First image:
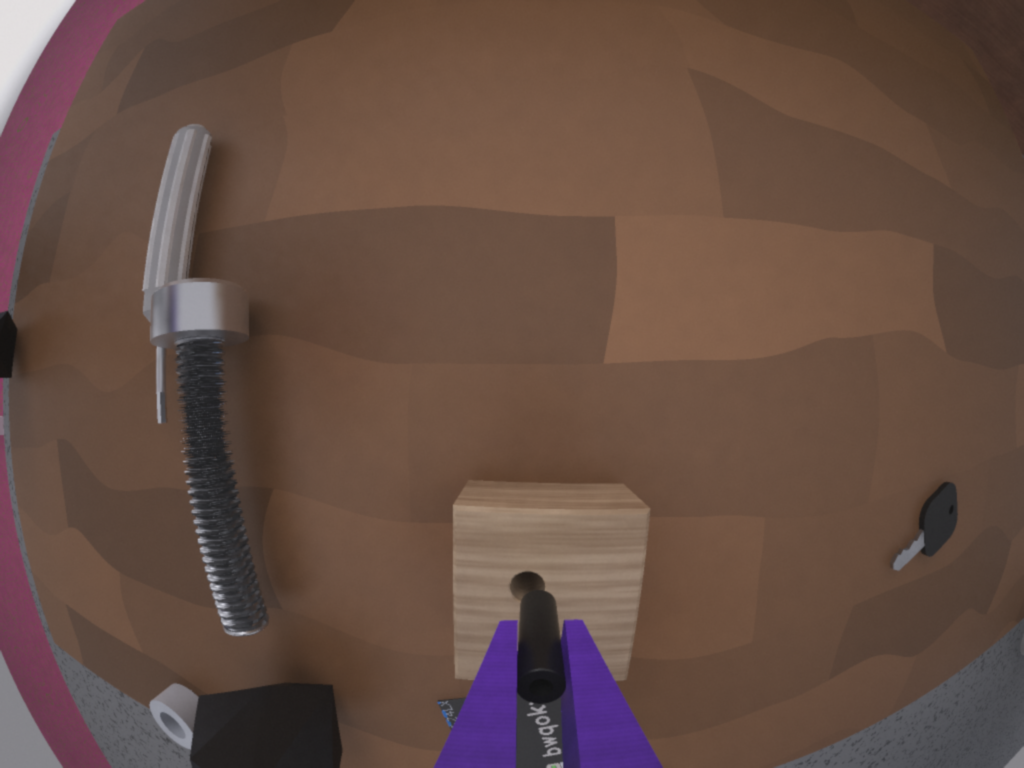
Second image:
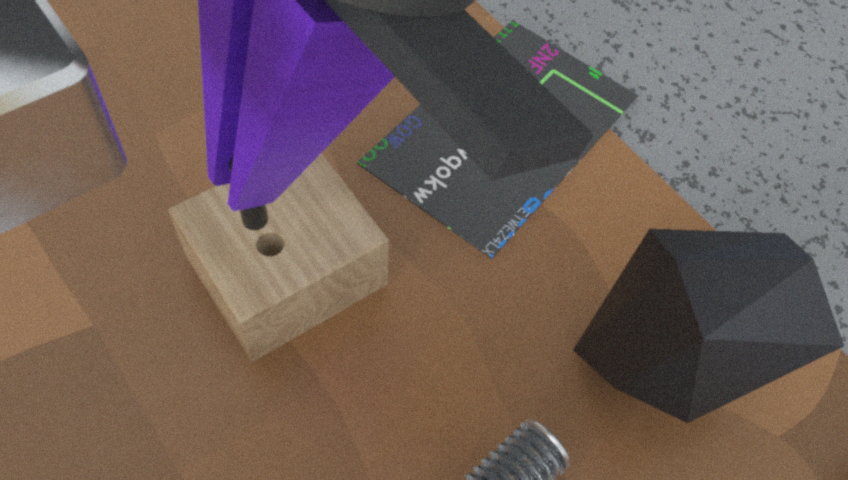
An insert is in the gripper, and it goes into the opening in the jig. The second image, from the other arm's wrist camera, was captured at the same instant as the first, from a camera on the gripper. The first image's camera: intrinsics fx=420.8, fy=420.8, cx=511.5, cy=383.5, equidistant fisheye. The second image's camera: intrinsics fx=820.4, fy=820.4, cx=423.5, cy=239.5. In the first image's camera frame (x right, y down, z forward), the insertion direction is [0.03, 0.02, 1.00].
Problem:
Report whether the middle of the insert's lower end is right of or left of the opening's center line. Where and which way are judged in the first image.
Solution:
right

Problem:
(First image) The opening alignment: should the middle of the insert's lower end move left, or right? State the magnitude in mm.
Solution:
left, 1.9 mm

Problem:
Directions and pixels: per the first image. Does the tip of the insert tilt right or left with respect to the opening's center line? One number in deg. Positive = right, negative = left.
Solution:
1

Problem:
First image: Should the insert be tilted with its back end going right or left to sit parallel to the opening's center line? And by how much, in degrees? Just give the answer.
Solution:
right, 1°

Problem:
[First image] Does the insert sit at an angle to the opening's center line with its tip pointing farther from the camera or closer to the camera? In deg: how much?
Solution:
0°

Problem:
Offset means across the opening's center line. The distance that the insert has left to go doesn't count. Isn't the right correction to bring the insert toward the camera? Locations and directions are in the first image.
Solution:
No

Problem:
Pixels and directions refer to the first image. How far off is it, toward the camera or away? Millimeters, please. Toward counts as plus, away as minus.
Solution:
+1.8 mm

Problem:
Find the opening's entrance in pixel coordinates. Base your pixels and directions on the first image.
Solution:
(527, 587)

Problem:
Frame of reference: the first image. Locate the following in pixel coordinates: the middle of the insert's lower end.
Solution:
(538, 605)

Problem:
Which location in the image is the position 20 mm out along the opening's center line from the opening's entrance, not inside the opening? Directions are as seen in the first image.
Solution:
(528, 638)

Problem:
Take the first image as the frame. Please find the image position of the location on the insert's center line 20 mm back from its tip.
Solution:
(540, 669)

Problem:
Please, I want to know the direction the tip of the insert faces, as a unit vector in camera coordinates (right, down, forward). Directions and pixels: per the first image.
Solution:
[0.04, 0.02, 1.00]

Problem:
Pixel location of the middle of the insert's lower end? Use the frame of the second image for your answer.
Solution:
(255, 219)

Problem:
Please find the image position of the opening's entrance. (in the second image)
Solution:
(270, 243)

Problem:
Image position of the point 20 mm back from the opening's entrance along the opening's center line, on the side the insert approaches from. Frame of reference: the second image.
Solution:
(261, 201)

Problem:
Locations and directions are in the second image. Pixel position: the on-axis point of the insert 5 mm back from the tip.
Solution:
(252, 208)

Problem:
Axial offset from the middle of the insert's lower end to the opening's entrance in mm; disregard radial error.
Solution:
11.3 mm

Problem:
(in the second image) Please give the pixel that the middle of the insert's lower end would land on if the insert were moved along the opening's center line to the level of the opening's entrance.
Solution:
(260, 242)

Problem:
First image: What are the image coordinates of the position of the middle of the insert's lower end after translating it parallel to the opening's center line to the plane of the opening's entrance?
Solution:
(536, 579)

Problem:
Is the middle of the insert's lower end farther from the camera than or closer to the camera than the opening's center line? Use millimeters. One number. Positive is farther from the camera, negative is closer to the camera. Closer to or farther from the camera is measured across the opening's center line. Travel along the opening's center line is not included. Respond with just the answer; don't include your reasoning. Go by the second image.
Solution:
1.1

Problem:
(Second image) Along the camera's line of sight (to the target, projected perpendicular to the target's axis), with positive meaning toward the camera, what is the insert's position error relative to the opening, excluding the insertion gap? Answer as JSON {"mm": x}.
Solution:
{"mm": -1.1}

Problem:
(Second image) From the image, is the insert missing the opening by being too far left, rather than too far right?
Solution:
Yes

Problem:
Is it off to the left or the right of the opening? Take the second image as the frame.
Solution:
left
